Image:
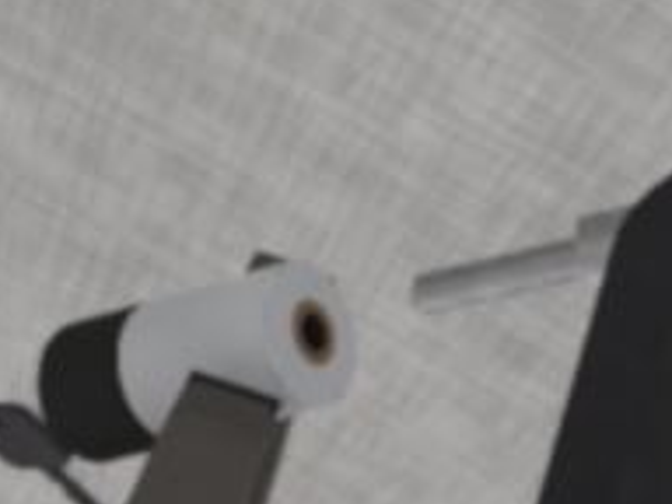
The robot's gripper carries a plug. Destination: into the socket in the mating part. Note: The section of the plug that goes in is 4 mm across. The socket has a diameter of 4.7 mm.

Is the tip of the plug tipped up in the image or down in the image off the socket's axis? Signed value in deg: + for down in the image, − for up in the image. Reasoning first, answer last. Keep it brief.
Tip at (417, 295)
10 mm back along its center line: (513, 273)
If it were straight, that would be at (508, 271)
The difference has a component of 3.0 px down in the image
At about 10.46 px/mm, that's 3.0 / 10.46 = 0.3 mm
Its rear end leans asin(0.3 / 10) = 2° that way, so its tip points up in the image
So: -2
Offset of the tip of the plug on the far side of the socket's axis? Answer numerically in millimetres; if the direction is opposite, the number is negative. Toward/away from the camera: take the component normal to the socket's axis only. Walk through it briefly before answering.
Tip at (417, 295), socket at (313, 332)
Gap along the axis ≈ 23.8 mm
Pushed straight in, it lands at (212, 350)
Its miss has a component of 102.0 px towards the camera
Scale that way ≈ 5.87 px/mm
Offset = 102.0 / 5.87 = 17.4 mm
So: -17.4
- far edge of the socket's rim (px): (325, 329)
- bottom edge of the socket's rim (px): (319, 352)
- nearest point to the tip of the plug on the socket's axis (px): (502, 282)
